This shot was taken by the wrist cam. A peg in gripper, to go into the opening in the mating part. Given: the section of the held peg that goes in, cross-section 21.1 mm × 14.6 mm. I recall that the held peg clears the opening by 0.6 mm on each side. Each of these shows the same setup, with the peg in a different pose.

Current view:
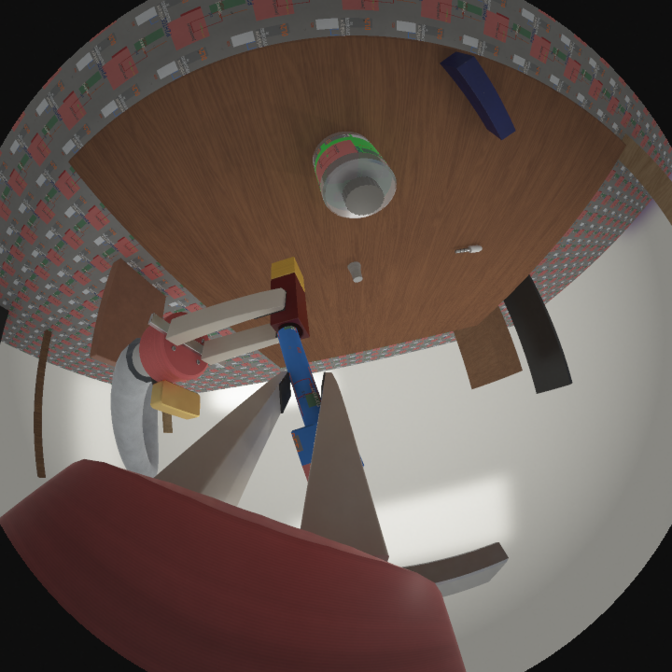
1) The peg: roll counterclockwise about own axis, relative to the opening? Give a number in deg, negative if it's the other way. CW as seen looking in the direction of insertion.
-12

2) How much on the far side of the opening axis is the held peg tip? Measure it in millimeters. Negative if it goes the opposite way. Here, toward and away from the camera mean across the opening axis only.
-0.1

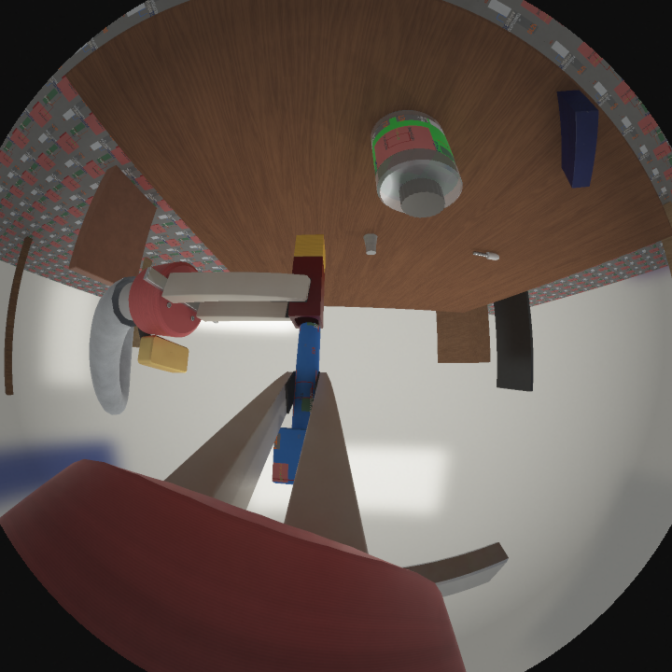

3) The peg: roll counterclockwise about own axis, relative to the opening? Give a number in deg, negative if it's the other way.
-2

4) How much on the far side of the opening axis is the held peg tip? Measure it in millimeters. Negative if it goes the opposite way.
6.3

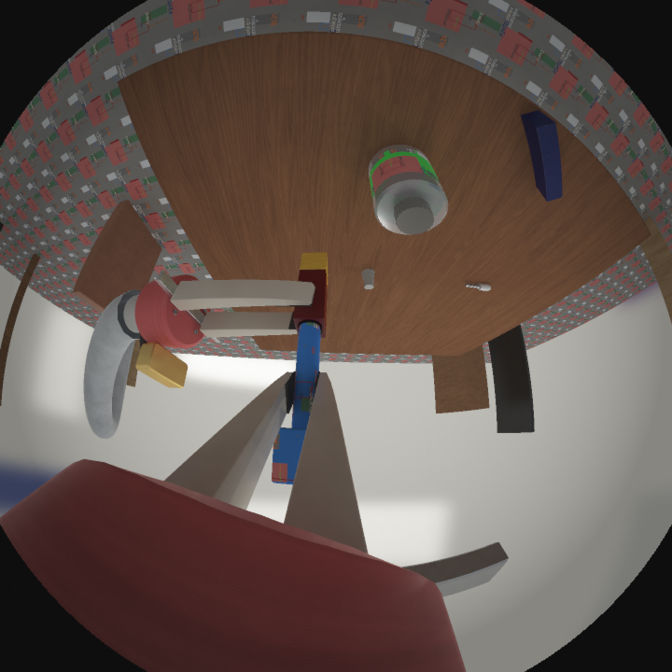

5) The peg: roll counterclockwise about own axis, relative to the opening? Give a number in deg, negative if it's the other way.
0

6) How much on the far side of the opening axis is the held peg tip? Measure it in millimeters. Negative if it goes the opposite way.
0.0

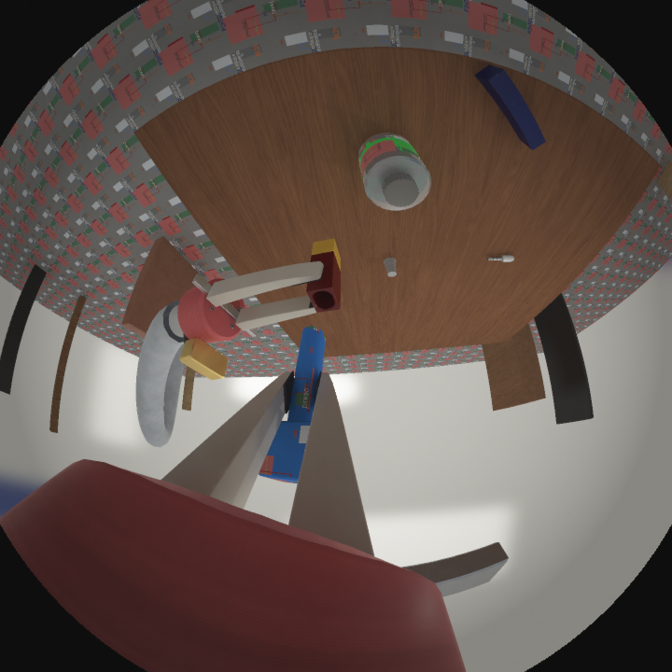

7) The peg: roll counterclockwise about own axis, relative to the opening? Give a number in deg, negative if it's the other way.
3

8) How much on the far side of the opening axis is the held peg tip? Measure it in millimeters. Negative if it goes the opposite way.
2.1

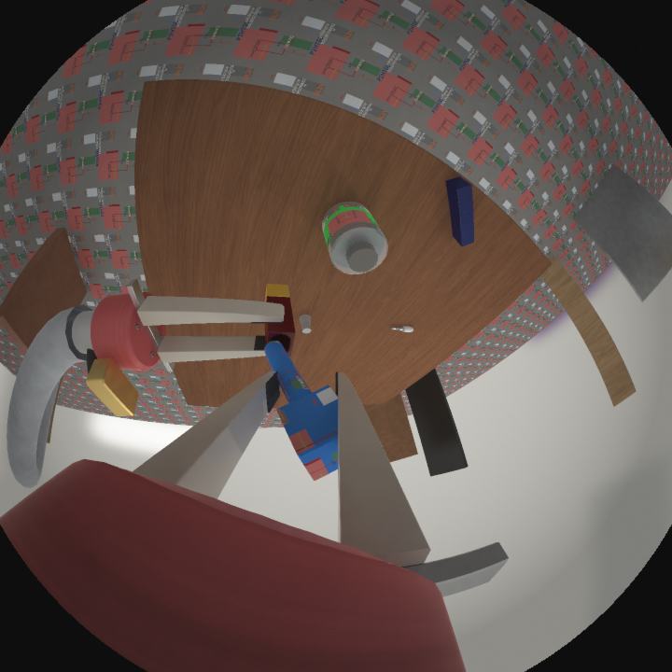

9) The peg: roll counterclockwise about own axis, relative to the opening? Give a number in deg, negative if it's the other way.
20

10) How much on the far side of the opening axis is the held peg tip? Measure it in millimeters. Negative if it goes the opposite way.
3.1

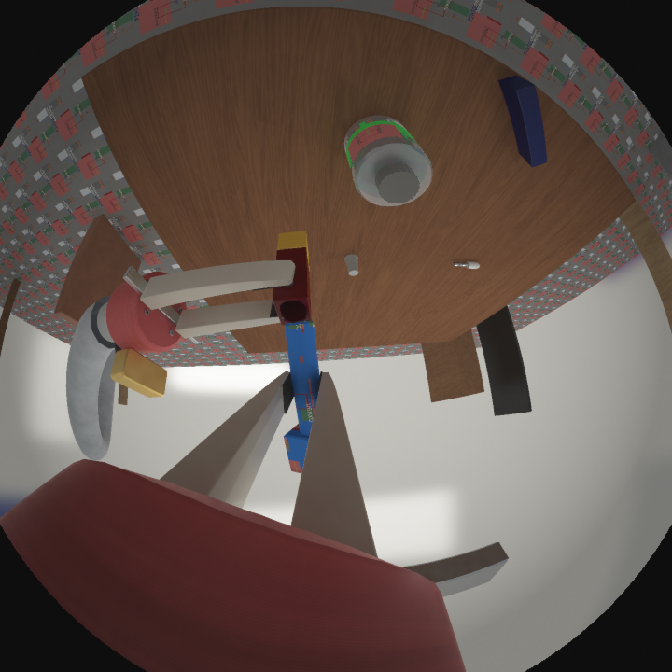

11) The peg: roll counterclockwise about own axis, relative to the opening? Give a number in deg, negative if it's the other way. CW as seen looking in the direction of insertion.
26

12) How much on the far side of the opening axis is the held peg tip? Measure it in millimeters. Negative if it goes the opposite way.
0.8

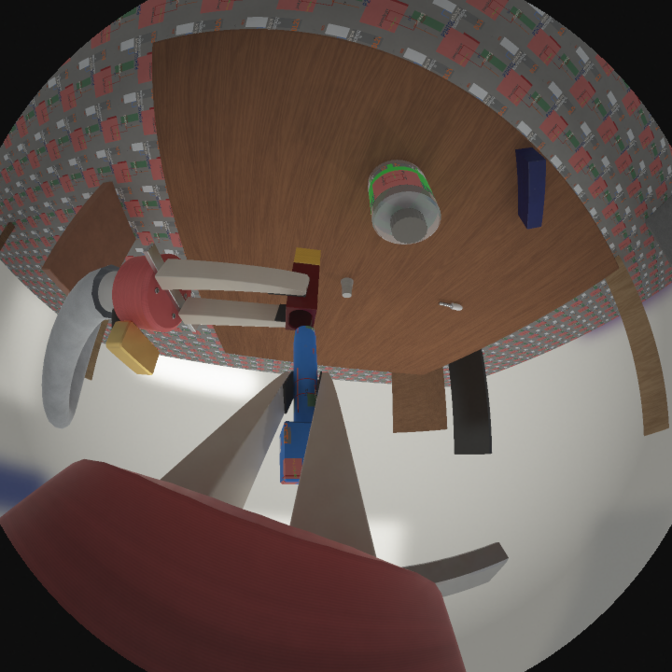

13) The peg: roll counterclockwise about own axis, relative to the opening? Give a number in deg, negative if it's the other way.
-7

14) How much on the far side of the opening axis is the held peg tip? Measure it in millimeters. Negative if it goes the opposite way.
11.4

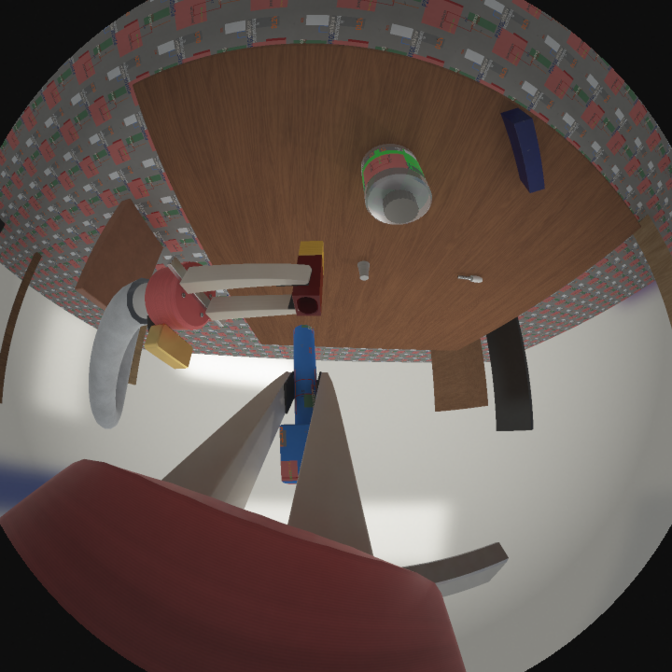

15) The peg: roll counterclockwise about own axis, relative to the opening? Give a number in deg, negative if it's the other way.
-5

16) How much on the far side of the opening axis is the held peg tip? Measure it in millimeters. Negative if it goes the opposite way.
-1.7
